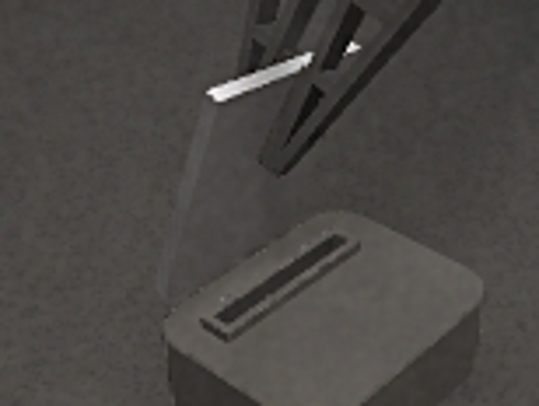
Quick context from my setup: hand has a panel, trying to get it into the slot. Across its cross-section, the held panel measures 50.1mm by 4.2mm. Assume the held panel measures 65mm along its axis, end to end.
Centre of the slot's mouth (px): [284, 275]
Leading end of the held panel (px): [224, 257]
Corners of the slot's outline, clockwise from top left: [213, 315], [334, 232], [349, 239], [227, 323]
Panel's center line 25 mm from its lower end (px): [246, 190]
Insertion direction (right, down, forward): [0.01, 0.73, 0.68]
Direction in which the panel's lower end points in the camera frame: [-0.27, 0.62, 0.73]
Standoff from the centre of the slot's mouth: 11 mm
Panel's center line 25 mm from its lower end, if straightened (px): [219, 181]
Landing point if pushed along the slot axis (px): [227, 289]

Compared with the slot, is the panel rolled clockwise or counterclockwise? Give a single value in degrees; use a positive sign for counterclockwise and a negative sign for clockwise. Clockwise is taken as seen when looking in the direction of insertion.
0

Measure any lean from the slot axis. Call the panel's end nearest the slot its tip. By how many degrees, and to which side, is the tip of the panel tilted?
16° to the left

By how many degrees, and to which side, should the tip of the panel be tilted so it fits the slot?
16° to the right

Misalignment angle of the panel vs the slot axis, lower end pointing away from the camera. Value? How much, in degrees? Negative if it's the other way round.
8

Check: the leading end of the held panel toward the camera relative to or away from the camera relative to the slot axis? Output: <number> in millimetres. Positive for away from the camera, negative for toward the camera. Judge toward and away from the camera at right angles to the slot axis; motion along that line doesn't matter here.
-5
